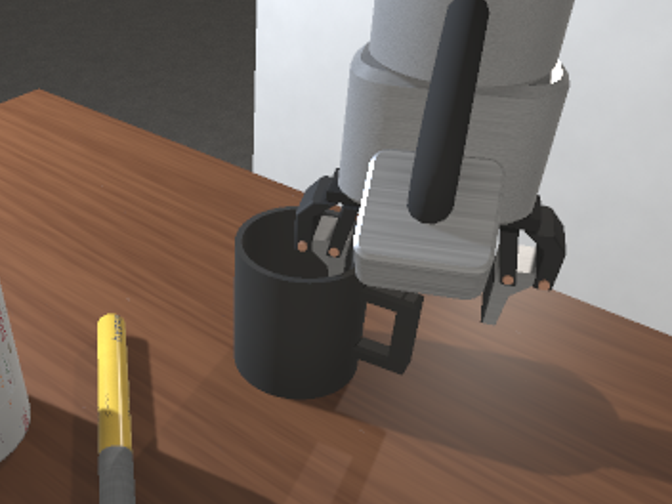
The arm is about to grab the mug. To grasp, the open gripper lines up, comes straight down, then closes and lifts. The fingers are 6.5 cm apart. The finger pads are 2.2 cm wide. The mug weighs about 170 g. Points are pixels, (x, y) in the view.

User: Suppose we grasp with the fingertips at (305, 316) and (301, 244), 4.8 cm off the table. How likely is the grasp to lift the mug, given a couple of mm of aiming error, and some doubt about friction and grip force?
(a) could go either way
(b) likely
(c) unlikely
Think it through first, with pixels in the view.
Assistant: Way in: a finger hits the mug at (332, 276).
Answer: c
